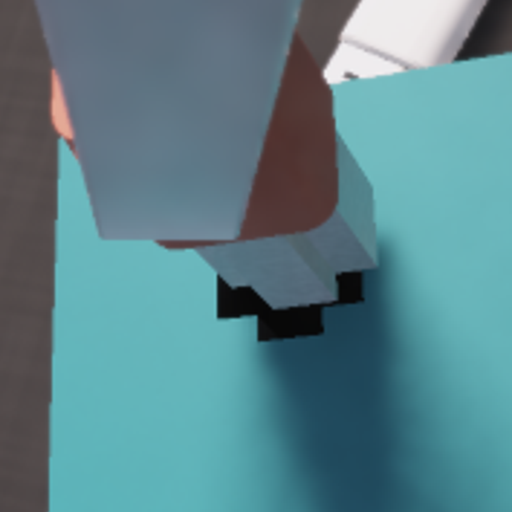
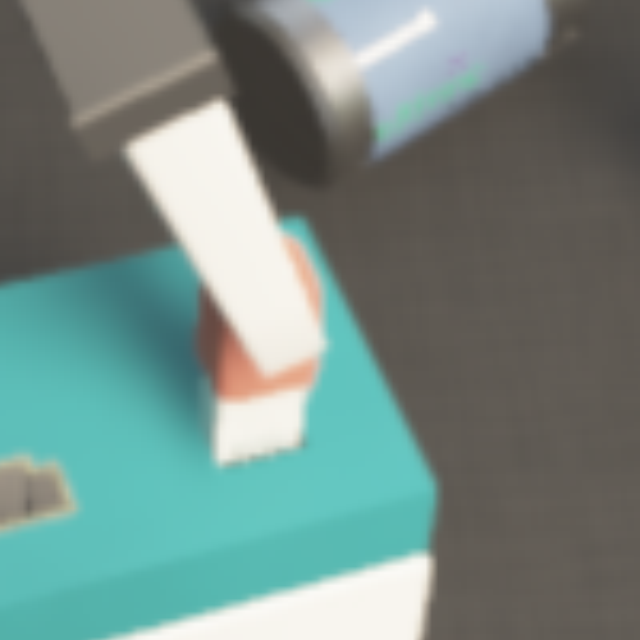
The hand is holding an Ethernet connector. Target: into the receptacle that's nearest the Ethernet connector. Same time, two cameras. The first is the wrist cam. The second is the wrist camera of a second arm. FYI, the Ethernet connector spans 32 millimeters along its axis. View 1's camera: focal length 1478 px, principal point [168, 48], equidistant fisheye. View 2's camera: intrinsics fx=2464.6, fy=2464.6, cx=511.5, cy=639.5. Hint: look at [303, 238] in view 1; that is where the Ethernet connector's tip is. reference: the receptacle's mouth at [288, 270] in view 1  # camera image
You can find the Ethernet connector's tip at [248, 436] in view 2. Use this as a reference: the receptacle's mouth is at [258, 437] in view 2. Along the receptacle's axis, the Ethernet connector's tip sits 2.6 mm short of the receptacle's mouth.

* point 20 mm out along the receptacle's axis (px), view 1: [208, 171]
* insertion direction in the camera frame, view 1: [0.34, 0.46, 0.82]
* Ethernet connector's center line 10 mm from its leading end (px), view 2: [252, 389]
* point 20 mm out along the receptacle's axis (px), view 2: [263, 342]
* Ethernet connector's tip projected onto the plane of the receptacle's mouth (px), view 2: [248, 448]
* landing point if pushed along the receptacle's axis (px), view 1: [312, 250]

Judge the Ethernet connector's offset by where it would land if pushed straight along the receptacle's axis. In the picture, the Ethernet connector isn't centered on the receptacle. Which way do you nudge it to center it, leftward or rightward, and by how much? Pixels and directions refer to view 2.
Rightward, 1 mm

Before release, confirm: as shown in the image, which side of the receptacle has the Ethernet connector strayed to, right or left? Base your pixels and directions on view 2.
Left

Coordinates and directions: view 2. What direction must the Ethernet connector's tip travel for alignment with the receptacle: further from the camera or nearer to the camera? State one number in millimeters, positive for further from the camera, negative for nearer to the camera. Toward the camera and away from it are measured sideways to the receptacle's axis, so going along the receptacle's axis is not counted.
2
